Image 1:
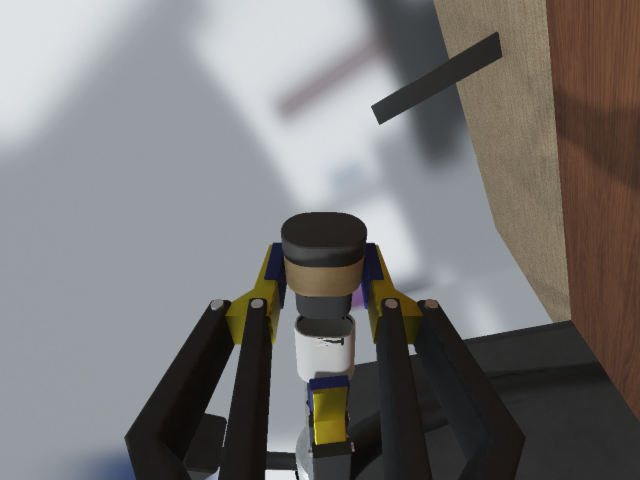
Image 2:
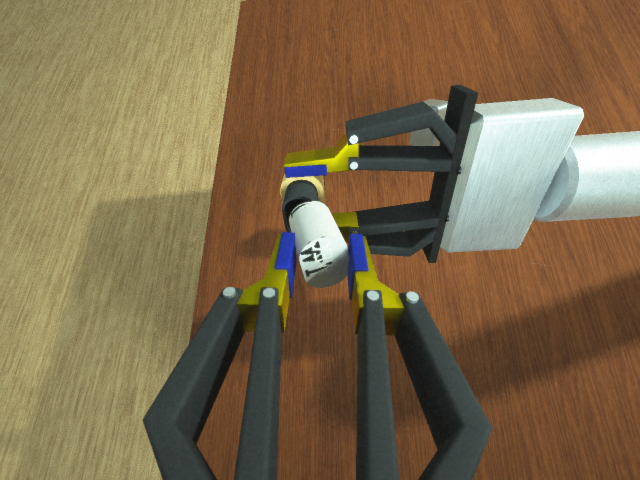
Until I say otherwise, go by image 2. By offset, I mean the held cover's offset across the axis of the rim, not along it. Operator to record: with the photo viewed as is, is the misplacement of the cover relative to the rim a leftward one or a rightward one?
Rightward
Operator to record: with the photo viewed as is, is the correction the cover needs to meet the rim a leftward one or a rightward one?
Leftward
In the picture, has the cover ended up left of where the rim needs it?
No
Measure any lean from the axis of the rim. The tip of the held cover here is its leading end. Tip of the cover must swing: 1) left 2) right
2
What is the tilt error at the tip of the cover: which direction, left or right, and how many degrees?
Left, 15°
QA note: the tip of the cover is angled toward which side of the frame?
Left
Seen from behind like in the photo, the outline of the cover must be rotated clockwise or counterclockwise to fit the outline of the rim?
clockwise
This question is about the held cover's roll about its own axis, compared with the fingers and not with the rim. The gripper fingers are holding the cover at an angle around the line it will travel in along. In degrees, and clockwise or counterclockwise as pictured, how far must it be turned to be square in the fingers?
10 degrees, clockwise
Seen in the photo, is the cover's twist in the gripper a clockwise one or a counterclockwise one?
It's a counterclockwise twist.
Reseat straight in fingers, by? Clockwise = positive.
+10°
